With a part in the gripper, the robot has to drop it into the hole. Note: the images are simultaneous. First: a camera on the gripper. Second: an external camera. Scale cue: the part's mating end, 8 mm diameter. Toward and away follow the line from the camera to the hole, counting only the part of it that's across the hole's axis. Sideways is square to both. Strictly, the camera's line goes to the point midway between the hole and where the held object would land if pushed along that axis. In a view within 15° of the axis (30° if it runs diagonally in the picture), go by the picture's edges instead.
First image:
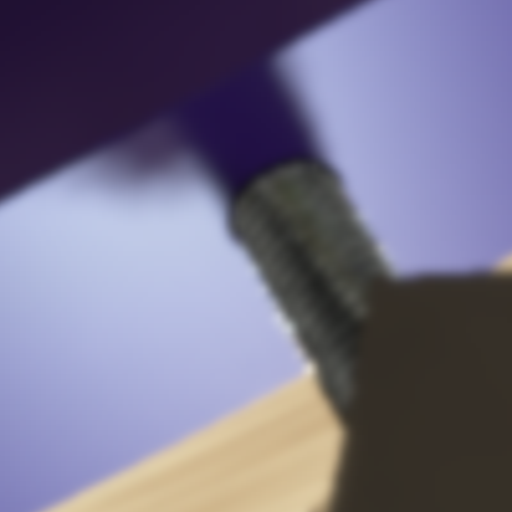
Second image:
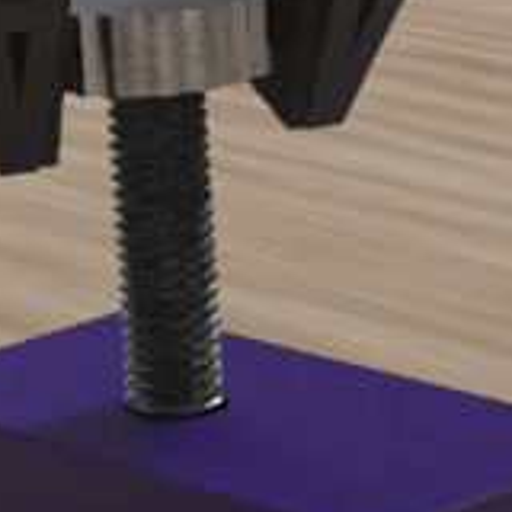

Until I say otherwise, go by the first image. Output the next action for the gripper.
It's lined up and straight, so push it straight in.
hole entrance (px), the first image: (285, 206)
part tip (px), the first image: (286, 207)
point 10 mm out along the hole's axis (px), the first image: (344, 306)
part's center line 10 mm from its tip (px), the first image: (345, 306)
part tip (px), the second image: (175, 402)
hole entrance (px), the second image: (176, 404)
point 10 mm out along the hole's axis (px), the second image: (169, 283)
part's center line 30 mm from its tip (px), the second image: (151, 30)
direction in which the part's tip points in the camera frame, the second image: [0.09, 0.96, 0.27]
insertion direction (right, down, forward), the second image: [0.08, 0.96, 0.27]
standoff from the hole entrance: 0 mm
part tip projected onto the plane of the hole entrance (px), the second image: (175, 404)
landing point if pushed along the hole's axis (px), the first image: (285, 206)
